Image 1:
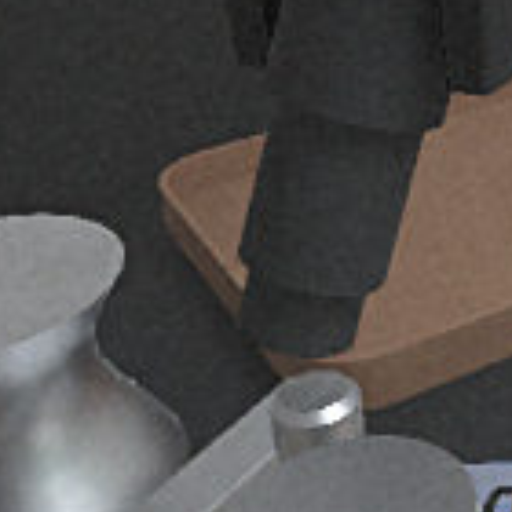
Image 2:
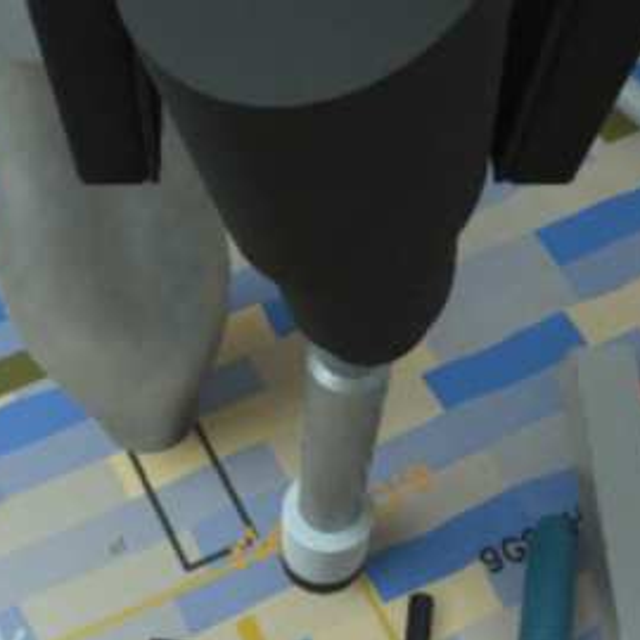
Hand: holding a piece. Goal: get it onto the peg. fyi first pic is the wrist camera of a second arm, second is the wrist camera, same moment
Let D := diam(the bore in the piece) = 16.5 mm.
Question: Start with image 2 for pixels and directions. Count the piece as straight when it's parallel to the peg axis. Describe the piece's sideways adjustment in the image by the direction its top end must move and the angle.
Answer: Right, 7°
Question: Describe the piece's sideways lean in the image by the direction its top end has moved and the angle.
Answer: Left, 7°
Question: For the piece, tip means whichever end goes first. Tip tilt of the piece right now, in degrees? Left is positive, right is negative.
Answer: -7°
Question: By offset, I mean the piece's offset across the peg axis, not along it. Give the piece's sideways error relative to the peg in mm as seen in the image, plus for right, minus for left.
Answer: +2.3 mm
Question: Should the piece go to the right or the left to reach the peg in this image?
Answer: The left
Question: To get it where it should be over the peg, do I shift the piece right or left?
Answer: left
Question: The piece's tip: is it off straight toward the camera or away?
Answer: Away, by 20°.
